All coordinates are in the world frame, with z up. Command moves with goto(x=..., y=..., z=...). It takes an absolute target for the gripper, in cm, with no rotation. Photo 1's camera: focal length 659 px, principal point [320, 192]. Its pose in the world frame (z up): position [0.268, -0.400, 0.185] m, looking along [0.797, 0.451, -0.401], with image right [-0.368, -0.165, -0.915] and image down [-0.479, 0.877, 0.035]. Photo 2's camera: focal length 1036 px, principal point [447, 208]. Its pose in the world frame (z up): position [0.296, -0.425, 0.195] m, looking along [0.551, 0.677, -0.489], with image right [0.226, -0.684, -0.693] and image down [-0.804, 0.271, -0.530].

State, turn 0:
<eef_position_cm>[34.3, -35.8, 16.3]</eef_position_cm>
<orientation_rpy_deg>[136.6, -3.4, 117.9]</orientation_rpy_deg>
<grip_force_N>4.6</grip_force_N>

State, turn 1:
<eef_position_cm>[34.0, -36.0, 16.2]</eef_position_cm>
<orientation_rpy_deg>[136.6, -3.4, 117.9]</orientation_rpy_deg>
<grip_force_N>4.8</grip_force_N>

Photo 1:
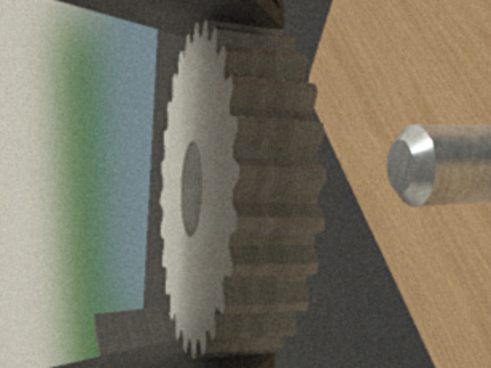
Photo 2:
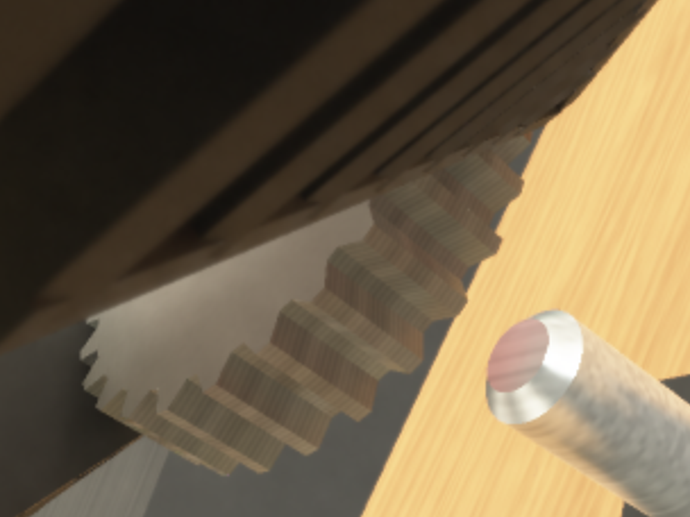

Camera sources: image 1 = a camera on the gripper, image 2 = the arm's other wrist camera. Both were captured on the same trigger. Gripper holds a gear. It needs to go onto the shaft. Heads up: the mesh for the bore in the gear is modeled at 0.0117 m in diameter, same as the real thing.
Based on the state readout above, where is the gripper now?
[34.0, -36.0, 16.2]
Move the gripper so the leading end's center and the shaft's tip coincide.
goto(x=33.9, y=-36.4, z=14.3)
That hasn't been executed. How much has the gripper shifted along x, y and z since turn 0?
[-0.3, -0.2, -0.1]
